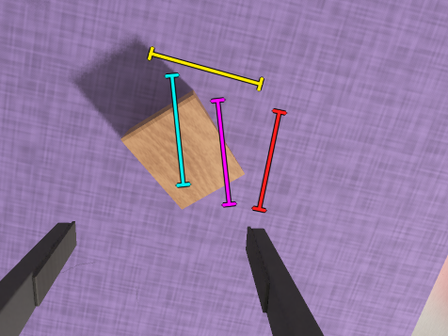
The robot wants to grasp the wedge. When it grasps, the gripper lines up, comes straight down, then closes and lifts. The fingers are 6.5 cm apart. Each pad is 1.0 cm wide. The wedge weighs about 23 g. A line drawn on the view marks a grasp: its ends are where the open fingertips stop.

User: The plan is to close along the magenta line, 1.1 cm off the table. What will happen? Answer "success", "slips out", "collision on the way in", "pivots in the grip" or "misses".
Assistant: slips out
